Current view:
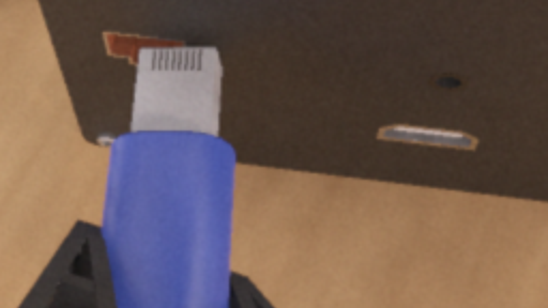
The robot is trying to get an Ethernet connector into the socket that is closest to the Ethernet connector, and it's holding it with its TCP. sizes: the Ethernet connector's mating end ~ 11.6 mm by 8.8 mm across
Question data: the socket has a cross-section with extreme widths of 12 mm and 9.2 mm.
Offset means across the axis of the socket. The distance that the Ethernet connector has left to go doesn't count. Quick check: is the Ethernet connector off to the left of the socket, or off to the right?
It's off to the right.
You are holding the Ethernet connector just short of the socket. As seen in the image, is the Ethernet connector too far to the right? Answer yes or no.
Yes
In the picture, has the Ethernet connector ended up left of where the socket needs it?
No
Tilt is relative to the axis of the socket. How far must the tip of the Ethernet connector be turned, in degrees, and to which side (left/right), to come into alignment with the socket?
4 degrees, right
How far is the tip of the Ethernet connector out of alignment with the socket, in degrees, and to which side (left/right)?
4 degrees, left
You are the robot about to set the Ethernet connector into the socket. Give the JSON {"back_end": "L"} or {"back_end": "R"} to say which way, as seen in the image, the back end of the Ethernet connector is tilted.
{"back_end": "R"}
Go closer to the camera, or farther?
Farther.
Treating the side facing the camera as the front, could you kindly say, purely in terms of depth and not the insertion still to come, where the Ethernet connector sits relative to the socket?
In front of it
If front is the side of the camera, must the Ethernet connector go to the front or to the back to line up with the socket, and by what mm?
To the back, 1.7 mm.
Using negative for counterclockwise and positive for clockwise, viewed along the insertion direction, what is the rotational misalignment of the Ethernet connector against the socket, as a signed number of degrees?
-6°
